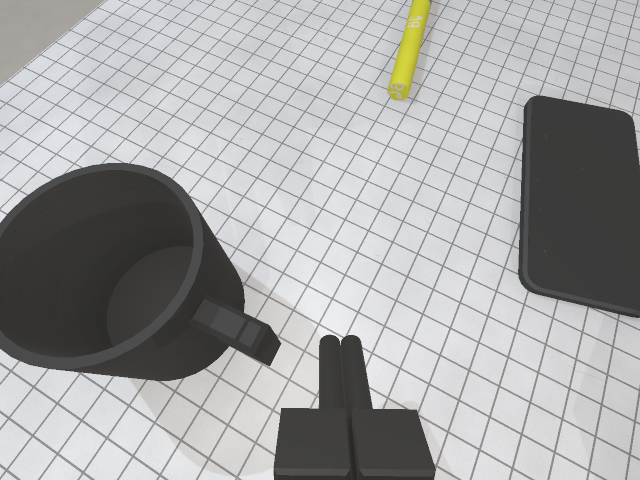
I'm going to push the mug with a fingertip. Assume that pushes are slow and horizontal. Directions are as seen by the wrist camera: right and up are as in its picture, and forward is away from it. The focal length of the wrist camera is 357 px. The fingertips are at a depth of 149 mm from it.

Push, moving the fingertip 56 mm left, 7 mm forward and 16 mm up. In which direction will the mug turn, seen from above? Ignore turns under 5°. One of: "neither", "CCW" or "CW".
neither

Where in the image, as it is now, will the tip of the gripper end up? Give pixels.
(210, 311)

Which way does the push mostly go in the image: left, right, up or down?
left

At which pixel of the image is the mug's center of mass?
(159, 295)

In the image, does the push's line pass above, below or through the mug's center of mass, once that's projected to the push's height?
Through it

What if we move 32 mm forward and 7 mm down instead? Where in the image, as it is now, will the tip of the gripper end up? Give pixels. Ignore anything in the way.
(336, 347)

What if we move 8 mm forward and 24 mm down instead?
(338, 403)

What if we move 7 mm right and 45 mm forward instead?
(347, 327)

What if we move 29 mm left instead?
(270, 354)

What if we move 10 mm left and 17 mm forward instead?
(316, 342)

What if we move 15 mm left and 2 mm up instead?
(303, 349)
